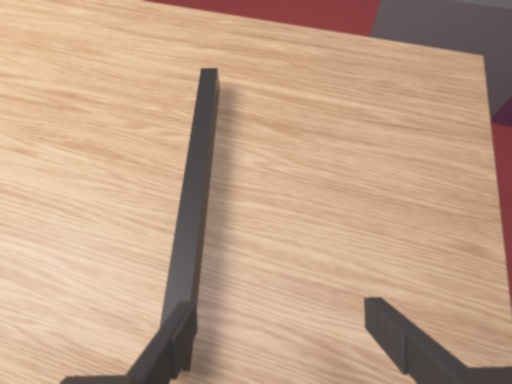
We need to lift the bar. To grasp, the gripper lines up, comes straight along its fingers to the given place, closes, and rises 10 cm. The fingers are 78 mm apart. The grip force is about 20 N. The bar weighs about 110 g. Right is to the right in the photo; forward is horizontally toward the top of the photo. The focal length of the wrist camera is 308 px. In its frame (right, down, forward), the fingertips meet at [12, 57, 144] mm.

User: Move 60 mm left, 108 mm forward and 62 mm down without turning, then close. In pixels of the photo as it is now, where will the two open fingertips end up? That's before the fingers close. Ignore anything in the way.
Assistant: [150, 189] and [245, 187]

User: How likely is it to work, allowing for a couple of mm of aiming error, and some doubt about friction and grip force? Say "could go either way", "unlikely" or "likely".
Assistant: likely

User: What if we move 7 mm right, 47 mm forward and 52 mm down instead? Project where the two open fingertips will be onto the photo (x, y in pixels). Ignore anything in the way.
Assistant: [226, 255] and [339, 253]

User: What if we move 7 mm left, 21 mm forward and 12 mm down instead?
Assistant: [191, 279] and [336, 276]

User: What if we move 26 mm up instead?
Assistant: [186, 305] and [382, 301]

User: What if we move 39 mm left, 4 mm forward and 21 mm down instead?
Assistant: [131, 314] and [277, 311]

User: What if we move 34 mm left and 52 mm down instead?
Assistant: [157, 330] and [283, 328]

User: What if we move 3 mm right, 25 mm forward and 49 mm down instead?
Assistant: [219, 288] and [340, 285]

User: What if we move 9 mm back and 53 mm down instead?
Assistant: [211, 347] and [341, 344]
